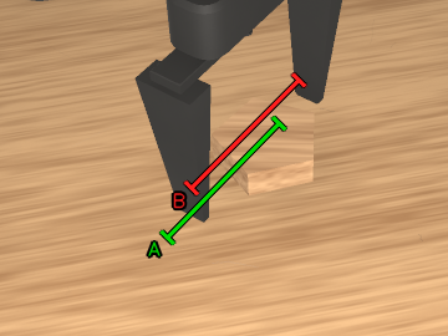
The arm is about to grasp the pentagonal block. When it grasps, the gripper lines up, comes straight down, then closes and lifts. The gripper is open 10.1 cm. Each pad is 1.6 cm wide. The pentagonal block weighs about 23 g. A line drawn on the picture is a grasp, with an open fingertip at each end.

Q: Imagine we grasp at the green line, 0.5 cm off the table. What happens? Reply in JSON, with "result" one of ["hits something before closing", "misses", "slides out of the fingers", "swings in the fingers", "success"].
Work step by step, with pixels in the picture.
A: Open fingertips: (167, 237) and (279, 123)
Way in: a finger hits the pentagonal block at (288, 112).
Answer: {"result": "hits something before closing"}
